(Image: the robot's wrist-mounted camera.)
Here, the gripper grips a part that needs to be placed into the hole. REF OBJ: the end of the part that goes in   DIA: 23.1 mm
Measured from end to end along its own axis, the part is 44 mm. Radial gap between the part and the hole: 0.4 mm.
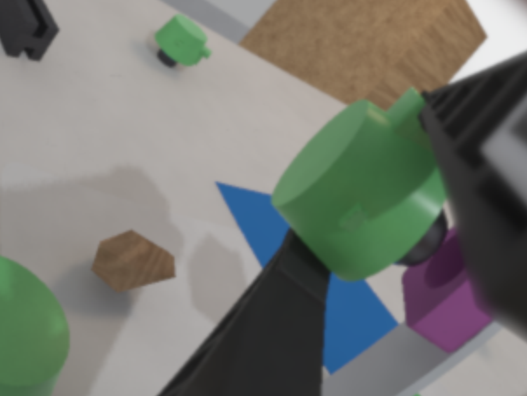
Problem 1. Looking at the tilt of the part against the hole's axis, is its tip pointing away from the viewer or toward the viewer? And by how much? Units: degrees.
Away, 8°
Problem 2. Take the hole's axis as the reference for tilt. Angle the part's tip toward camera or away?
toward
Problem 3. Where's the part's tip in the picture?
(424, 240)
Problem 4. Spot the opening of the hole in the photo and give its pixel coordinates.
(450, 258)
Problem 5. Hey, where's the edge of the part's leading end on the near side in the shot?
(437, 251)
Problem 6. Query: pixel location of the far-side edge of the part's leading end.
(413, 231)
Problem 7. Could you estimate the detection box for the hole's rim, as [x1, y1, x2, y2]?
[423, 228, 478, 288]
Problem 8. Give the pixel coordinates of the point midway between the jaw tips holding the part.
(372, 180)
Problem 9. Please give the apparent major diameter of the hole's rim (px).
74 px
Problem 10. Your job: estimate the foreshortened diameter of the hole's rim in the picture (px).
32 px
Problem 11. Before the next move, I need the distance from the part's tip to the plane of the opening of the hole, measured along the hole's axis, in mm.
12.7 mm
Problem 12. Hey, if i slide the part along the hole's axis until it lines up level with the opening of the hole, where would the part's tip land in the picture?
(452, 263)
